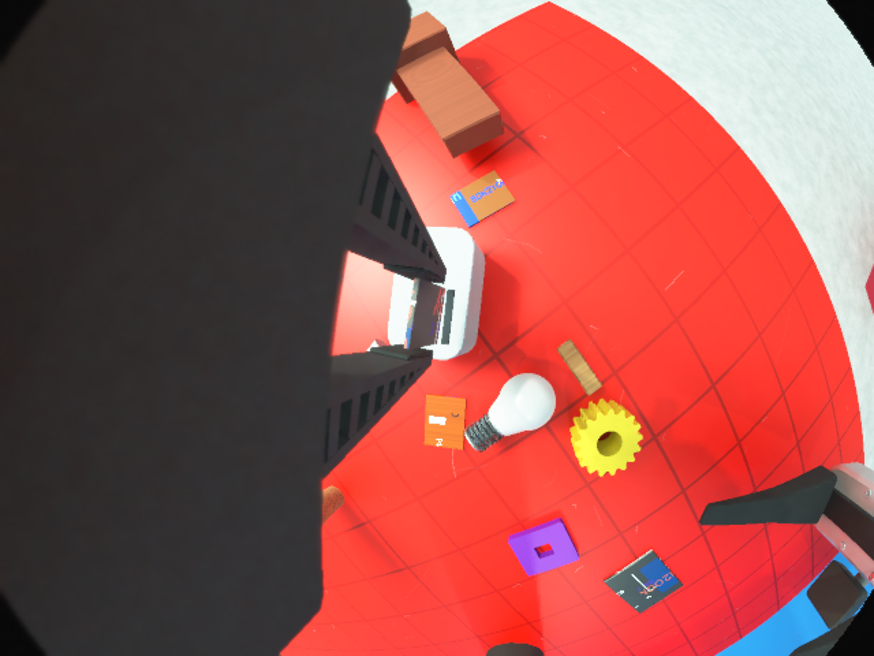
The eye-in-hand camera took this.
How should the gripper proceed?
Roll the gripped component 3° anticlockwise, as seen from its tail end. Then slide it straight in.

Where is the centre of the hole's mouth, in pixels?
(448, 317)

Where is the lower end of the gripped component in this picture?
(439, 315)

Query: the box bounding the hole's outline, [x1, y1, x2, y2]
[440, 289, 455, 345]

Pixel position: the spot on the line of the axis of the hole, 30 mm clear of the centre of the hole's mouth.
(427, 314)

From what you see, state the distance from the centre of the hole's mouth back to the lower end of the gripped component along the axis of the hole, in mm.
12.7

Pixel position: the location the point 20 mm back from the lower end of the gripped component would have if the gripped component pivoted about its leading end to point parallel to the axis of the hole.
(423, 313)

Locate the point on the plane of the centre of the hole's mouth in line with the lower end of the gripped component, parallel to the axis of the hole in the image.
(447, 316)

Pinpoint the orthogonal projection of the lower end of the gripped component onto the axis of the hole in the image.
(440, 315)
